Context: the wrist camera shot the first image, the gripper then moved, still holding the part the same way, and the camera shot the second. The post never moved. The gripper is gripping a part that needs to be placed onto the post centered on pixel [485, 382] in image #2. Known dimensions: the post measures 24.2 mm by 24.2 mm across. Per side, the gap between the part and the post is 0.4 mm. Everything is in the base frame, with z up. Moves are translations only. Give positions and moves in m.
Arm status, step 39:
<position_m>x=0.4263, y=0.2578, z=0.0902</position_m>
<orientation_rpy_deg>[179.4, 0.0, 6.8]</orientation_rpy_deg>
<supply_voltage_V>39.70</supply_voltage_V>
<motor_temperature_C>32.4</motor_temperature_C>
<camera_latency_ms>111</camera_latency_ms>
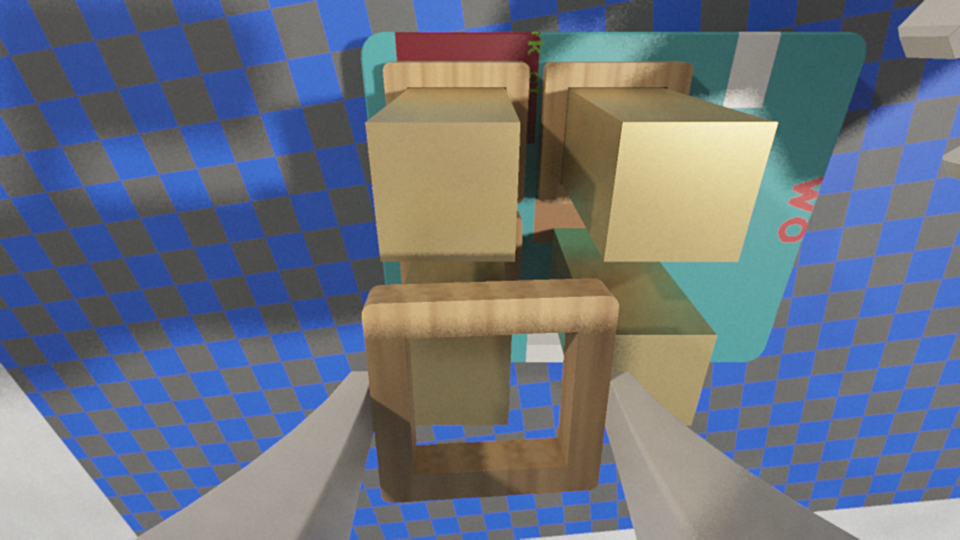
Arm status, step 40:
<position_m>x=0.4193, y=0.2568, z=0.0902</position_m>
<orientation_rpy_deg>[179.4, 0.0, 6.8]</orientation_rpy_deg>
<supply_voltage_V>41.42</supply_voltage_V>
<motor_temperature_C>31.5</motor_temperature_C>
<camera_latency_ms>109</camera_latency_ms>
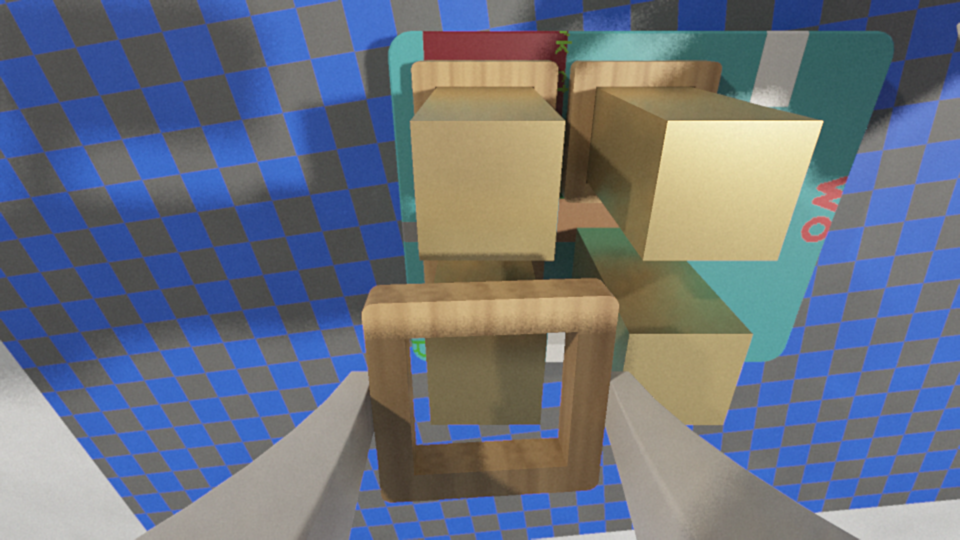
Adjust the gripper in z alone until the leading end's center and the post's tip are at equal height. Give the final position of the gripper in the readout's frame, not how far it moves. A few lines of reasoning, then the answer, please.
Now at x=0.4193, y=0.2568, z=0.0902
Move by x=0.0000, y=0.0000, z=-0.0151
x: 0.4193 + 0.0000 = 0.4193
y: 0.2568 + 0.0000 = 0.2568
z: 0.0902 - 0.0151 = 0.0751
=> x=0.4193, y=0.2568, z=0.0751
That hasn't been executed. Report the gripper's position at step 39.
x=0.4263, y=0.2578, z=0.0902
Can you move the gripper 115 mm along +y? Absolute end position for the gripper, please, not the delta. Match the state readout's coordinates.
x=0.4193, y=0.3718, z=0.0902
